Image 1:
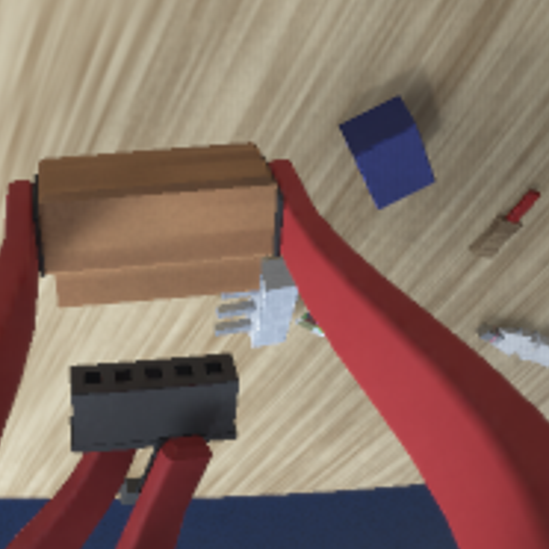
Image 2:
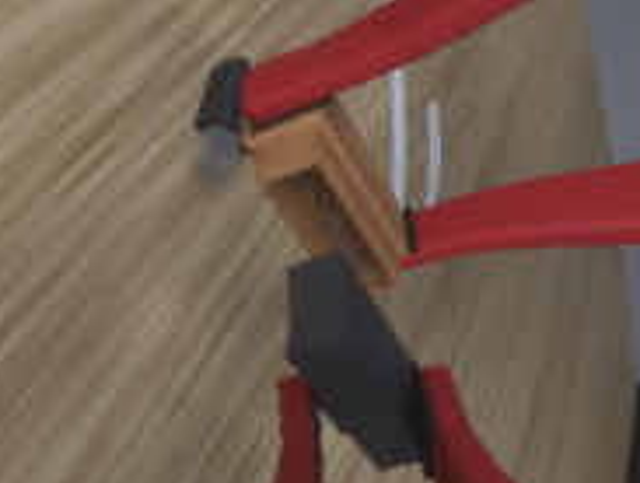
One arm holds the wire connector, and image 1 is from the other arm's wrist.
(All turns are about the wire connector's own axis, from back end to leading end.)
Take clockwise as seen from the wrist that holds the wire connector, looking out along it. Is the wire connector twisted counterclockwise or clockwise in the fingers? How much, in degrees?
Counterclockwise, 24°
